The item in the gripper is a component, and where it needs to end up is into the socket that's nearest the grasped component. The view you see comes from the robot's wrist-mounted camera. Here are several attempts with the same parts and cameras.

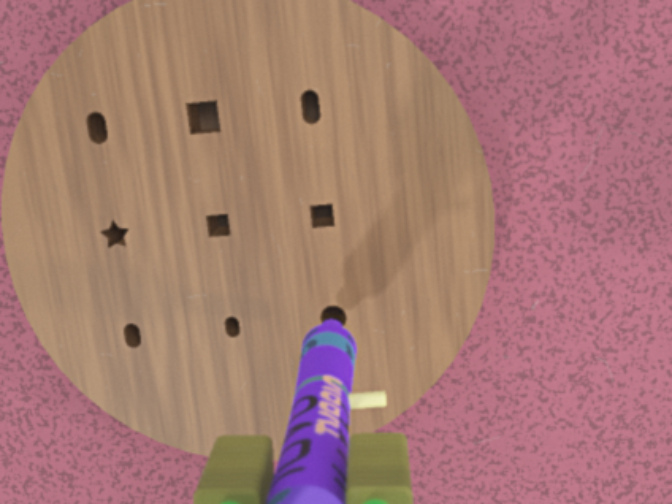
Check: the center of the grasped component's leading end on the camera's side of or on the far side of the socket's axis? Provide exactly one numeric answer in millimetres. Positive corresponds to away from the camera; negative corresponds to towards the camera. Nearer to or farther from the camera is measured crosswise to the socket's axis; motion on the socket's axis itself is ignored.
0.0

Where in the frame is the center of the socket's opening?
[333, 318]

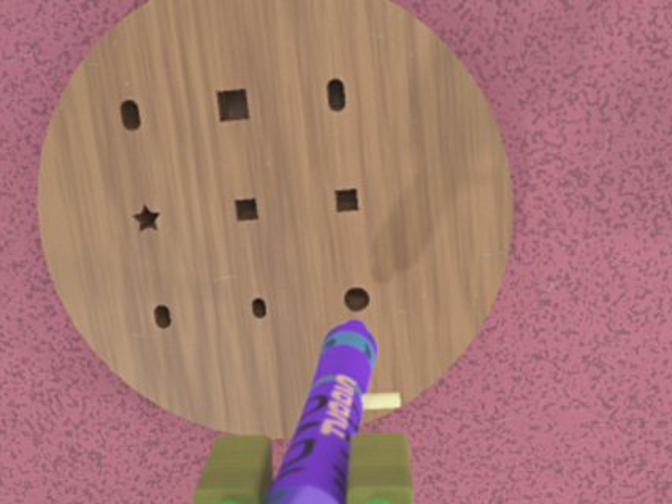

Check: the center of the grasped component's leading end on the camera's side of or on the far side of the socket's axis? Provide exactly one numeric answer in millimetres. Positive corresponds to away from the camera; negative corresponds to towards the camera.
2.0

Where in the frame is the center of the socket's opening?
[356, 299]

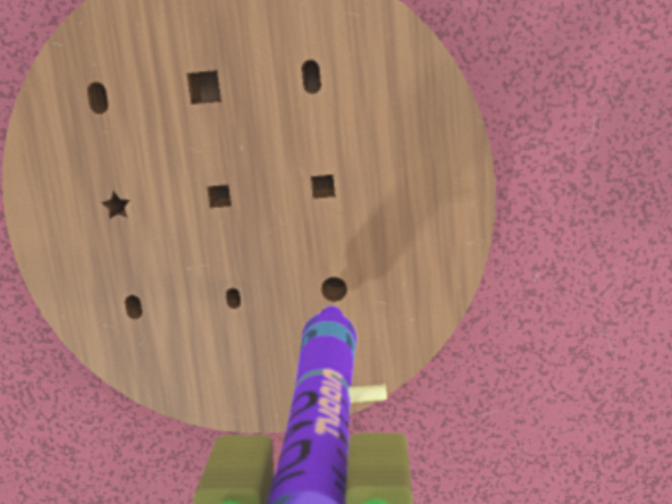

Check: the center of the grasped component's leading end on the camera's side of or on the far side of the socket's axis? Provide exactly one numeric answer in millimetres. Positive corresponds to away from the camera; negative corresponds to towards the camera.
3.1

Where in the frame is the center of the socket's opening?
[334, 289]

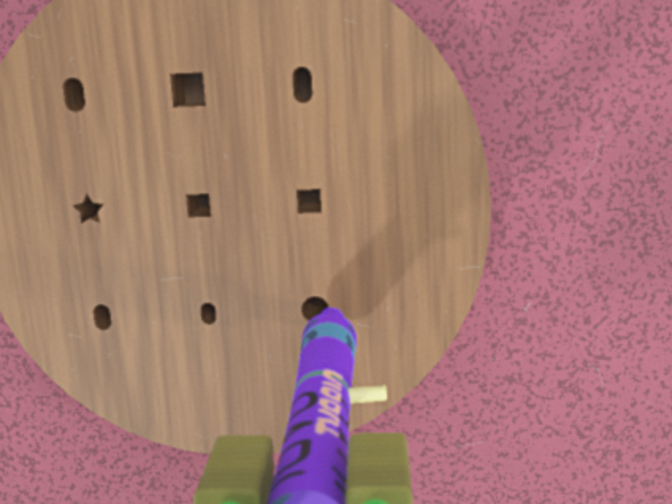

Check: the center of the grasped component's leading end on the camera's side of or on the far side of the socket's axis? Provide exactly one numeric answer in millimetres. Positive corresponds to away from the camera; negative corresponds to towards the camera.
1.4

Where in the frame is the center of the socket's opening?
[315, 309]

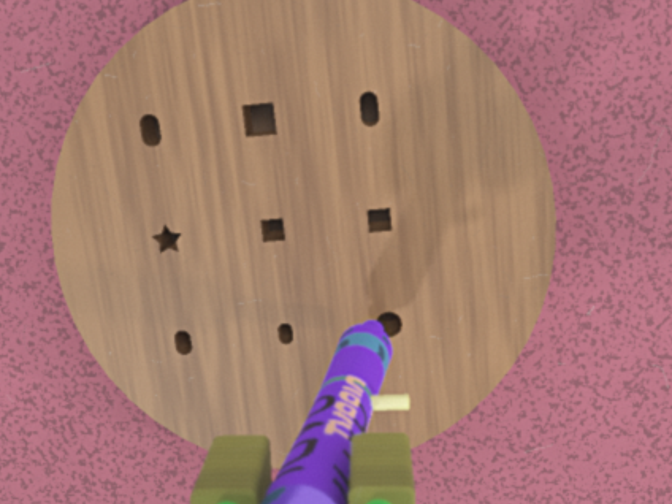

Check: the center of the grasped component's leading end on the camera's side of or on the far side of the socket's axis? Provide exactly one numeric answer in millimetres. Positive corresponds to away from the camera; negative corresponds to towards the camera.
-0.5

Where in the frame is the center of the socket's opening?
[388, 324]

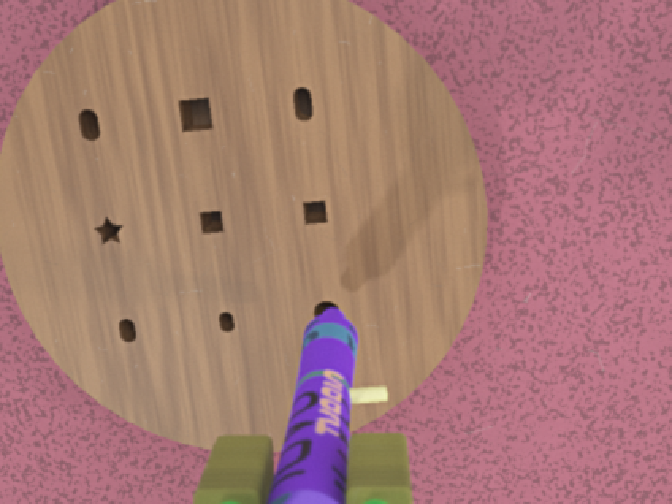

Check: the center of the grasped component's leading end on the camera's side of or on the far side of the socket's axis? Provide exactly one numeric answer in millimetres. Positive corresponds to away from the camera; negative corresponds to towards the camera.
-2.8

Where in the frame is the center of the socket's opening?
[326, 313]

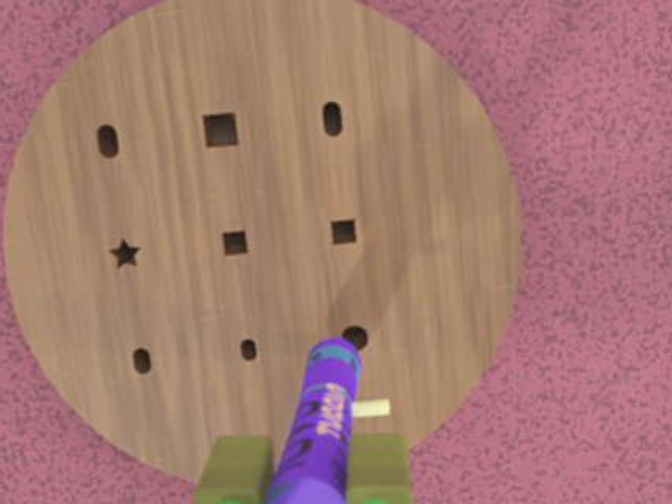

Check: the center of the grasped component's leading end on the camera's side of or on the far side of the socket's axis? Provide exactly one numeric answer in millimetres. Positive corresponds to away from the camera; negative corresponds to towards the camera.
1.6

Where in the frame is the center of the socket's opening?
[354, 338]

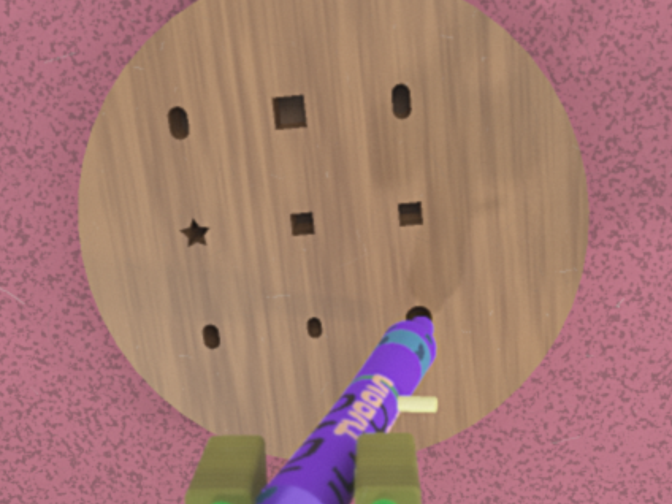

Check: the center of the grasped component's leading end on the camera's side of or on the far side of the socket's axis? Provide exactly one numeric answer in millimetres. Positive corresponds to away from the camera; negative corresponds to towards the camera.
-0.2

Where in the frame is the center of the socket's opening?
[418, 318]
